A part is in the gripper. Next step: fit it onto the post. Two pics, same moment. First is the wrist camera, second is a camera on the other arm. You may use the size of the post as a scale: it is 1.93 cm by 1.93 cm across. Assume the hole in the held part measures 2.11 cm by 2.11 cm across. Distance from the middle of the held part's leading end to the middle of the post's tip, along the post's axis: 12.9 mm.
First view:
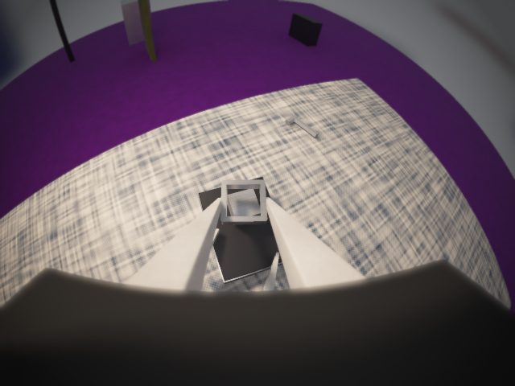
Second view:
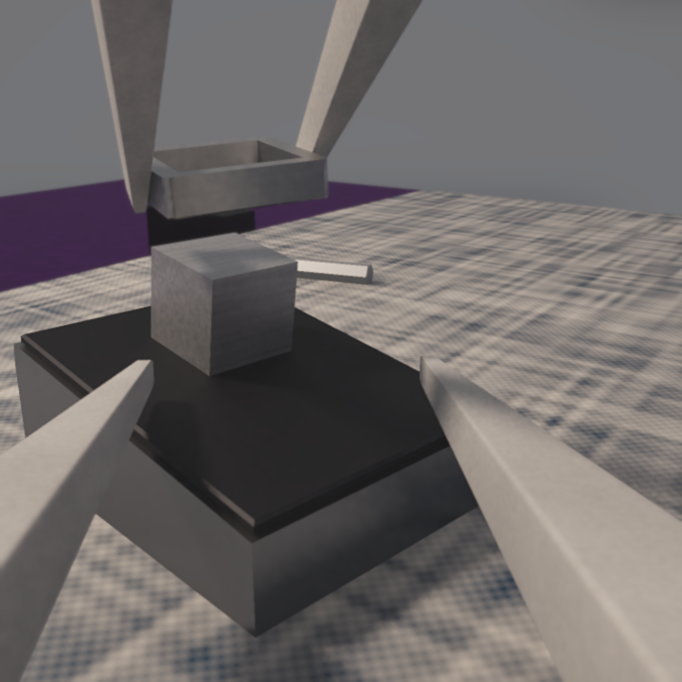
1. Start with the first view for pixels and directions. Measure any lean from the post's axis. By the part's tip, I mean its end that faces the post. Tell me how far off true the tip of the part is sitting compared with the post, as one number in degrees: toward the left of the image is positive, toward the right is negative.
-7°

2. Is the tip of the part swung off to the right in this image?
Yes.

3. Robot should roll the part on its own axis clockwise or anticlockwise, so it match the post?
anticlockwise

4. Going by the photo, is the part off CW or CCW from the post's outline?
It's off 17° CW.

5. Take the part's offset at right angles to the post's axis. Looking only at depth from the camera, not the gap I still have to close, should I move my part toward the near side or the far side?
Toward the far side.

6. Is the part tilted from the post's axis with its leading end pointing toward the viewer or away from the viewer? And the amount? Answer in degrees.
toward, 3°

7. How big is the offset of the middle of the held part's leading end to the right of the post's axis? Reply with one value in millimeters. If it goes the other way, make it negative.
-1

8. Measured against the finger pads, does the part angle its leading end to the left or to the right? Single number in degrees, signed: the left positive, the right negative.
0
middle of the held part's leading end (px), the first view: x=243, y=203
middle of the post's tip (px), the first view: x=244, y=203
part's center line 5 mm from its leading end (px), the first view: x=243, y=200
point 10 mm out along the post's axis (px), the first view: x=246, y=199
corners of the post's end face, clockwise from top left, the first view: x=227, y=194, x=253, y=188, x=261, y=212, x=235, y=220
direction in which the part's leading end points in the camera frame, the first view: [-0.05, 0.43, 0.90]
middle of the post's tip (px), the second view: x=224, y=254
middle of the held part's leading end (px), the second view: x=224, y=192
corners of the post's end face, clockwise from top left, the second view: x=151, y=247, x=235, y=232, x=298, y=261, x=212, y=279
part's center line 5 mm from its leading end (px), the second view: x=222, y=163
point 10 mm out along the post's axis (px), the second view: x=226, y=201
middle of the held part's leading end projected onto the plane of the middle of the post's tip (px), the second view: x=222, y=262
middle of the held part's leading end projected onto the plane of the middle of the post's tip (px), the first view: x=241, y=209
